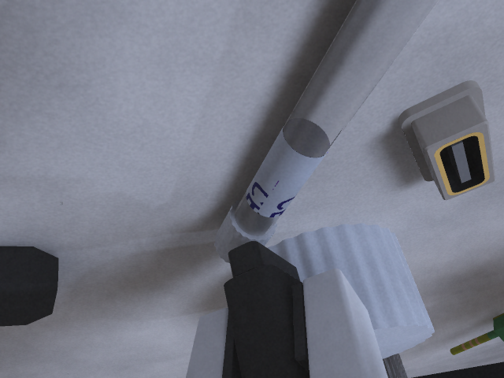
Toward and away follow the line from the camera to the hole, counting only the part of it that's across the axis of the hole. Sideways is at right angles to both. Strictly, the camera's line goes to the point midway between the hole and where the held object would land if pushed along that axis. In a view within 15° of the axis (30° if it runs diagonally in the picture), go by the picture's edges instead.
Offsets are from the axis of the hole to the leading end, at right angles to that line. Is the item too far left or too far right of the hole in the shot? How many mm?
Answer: Left, 49.0 mm
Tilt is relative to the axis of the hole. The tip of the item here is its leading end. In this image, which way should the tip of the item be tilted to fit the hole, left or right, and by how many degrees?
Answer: Right, 2 degrees
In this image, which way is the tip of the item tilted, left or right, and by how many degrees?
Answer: Left, 2 degrees
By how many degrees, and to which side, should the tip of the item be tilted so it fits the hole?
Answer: 2° to the right
